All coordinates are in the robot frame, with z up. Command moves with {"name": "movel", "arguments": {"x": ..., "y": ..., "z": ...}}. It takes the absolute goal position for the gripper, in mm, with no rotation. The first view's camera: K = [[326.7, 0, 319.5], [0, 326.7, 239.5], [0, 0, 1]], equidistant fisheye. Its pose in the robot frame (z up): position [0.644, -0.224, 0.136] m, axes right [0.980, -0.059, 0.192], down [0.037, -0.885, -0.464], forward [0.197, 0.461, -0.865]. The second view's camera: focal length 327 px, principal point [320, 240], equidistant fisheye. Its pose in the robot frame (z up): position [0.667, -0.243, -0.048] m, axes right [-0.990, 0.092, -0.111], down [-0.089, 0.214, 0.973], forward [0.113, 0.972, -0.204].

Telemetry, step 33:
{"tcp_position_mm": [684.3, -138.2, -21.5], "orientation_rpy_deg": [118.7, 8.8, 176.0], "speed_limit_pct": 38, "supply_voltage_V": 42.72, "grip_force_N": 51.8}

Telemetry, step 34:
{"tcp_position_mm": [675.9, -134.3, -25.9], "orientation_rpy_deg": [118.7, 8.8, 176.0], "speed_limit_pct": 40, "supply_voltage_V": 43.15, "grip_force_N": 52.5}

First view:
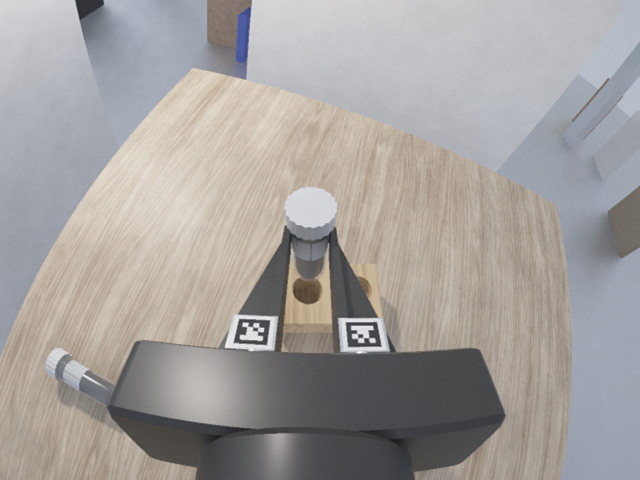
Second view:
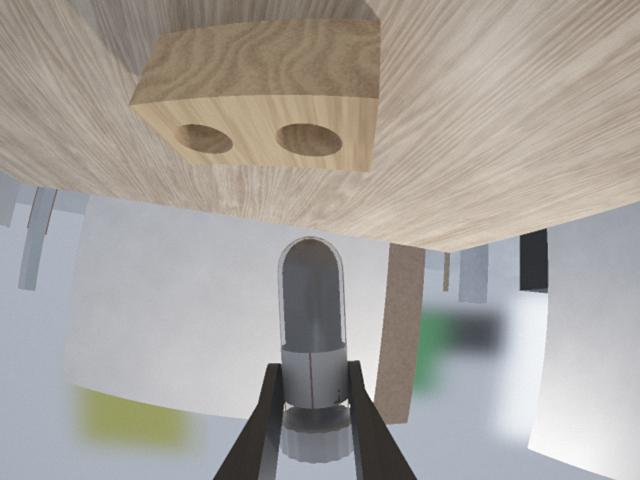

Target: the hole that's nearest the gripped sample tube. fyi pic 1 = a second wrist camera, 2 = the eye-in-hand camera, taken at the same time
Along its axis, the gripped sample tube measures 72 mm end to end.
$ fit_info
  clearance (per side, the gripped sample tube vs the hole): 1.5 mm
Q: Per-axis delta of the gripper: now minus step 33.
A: [-8.4, 3.9, -4.4]

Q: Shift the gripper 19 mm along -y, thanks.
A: {"name": "movel", "arguments": {"x": 675.9, "y": -153.3, "z": -25.9}}

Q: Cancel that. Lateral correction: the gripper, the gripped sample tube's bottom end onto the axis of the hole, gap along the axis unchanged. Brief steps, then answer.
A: Now at [675.9, -134.3, -25.9]
Move by [4.4, -0.5, 0.0]
x: 675.9 + 4.4 = 680.3
y: -134.3 - 0.5 = -134.8
z: -25.9 + 0.0 = -25.9
=> {"name": "movel", "arguments": {"x": 680.3, "y": -134.8, "z": -25.9}}
